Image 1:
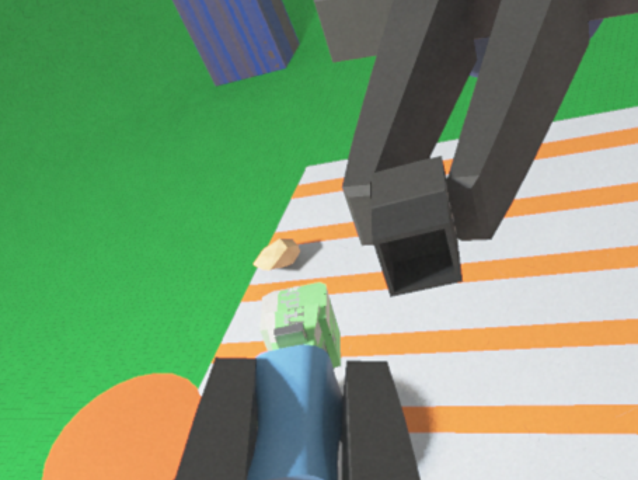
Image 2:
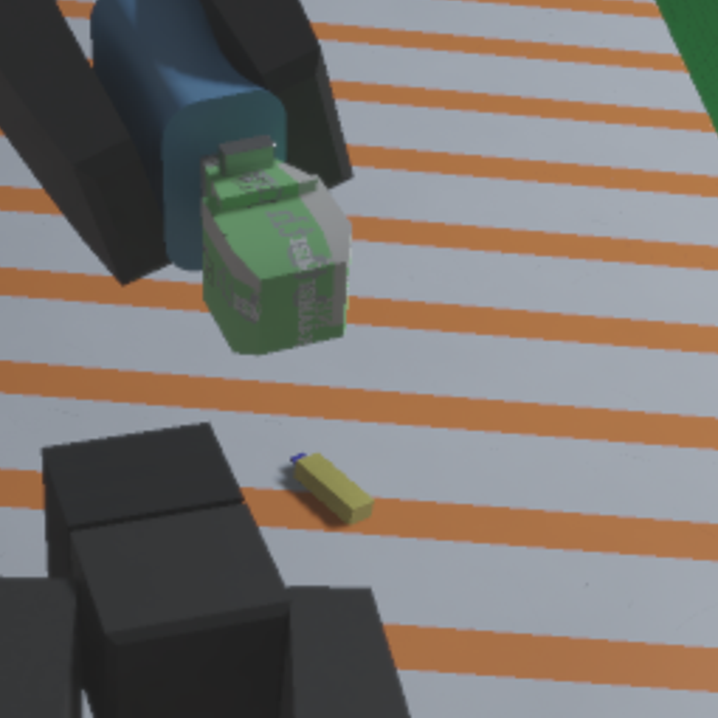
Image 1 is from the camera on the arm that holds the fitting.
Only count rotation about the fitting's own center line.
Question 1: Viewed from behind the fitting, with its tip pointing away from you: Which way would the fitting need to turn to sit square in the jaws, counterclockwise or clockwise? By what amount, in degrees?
clockwise, 16.0°
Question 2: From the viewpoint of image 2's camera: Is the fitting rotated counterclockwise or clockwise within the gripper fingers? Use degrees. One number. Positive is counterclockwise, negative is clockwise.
-16.0
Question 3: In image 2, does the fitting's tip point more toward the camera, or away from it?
toward
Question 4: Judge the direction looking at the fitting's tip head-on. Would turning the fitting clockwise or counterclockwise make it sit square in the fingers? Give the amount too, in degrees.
counterclockwise, 16.0°
